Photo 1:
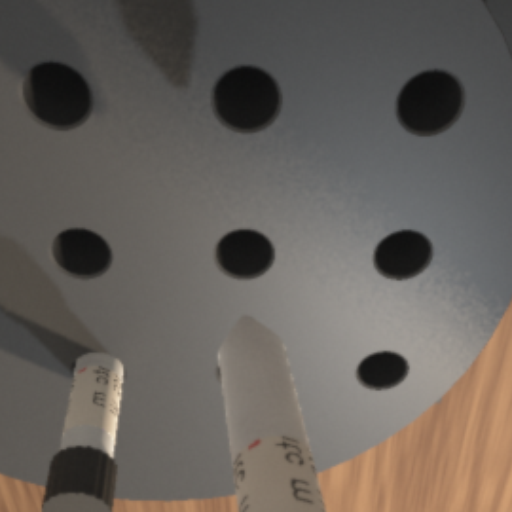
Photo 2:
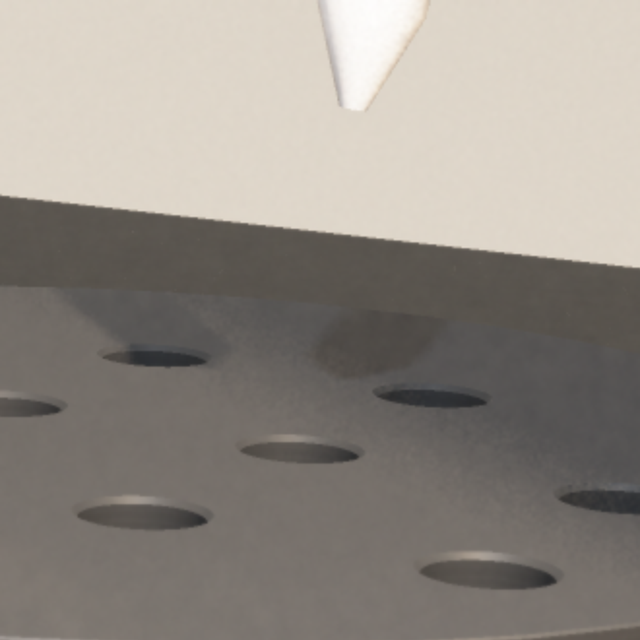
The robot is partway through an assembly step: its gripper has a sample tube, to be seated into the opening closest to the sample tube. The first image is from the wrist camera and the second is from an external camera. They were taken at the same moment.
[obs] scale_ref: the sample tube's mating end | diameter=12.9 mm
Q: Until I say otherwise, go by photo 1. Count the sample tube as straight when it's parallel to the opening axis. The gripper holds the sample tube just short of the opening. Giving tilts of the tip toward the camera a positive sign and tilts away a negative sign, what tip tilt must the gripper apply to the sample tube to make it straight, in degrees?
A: +7°
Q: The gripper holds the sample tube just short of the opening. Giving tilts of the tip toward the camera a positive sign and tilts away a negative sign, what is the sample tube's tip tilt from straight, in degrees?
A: -7°
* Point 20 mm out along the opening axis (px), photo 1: (246, 305)
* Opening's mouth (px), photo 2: (300, 448)
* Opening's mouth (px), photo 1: (244, 254)
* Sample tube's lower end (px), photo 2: (352, 108)
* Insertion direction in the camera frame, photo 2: [-0.04, 0.95, 0.30]
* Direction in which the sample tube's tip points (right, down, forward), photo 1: [-0.14, -0.60, 0.79]
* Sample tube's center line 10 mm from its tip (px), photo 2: (368, 21)
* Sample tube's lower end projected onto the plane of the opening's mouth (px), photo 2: (332, 433)
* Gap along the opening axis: 38 mm
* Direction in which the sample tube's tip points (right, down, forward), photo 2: [-0.17, 0.96, 0.23]
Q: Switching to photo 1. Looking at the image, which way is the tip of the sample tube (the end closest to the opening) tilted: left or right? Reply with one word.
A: left
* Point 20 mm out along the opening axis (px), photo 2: (310, 277)
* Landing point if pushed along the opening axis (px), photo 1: (242, 218)
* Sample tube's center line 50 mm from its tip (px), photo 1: (279, 499)
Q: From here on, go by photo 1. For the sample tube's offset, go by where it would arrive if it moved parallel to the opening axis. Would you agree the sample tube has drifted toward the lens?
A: Yes
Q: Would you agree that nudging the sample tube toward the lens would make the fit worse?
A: Yes
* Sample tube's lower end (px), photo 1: (245, 321)
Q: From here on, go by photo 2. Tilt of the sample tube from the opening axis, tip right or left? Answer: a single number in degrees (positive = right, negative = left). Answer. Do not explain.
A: -7
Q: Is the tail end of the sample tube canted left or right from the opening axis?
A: Right
